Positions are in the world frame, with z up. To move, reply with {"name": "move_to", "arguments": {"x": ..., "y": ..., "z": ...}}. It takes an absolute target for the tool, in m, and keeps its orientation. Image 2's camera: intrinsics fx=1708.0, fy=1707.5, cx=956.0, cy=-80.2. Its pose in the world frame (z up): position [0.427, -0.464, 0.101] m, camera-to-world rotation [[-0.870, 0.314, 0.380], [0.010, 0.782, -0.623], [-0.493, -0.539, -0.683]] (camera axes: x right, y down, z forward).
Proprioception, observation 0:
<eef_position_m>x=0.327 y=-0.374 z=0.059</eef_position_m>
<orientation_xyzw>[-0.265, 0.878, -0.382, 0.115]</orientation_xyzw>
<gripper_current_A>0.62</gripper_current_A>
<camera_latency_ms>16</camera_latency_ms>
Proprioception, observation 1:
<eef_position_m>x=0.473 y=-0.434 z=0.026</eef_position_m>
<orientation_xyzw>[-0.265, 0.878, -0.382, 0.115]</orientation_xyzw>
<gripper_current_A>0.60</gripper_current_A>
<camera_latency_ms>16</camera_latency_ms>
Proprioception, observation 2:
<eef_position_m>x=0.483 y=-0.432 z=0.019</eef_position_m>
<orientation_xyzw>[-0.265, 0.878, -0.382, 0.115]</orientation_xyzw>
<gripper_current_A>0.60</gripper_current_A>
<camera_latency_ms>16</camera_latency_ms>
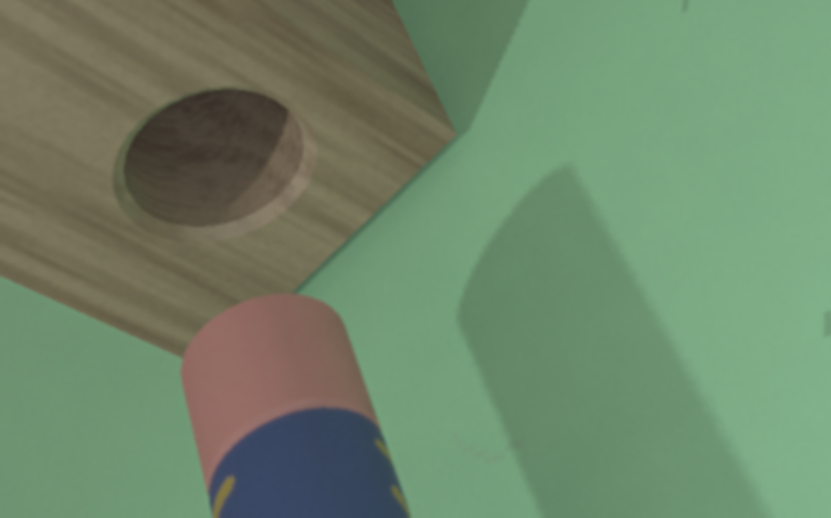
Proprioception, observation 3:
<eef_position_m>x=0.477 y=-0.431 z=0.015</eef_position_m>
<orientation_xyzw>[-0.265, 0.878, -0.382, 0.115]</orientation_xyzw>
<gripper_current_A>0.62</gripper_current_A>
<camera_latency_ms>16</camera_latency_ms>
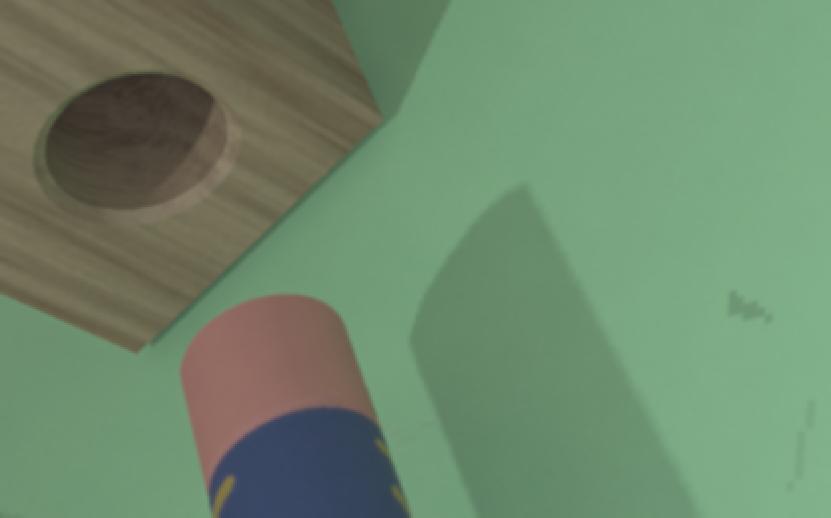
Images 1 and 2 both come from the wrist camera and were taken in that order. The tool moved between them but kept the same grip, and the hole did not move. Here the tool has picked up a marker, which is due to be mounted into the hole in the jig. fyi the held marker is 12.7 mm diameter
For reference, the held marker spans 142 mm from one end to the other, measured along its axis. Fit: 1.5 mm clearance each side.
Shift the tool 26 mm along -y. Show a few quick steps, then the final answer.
Now at x=0.477 y=-0.431 z=0.015
Move by x=0.000 y=-0.026 z=0.000
x: 0.477 + 0.000 = 0.477
y: -0.431 - 0.026 = -0.457
z: 0.015 + 0.000 = 0.015
=> {"name": "move_to", "arguments": {"x": 0.477, "y": -0.457, "z": 0.015}}
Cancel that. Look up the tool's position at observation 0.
x=0.327 y=-0.374 z=0.059
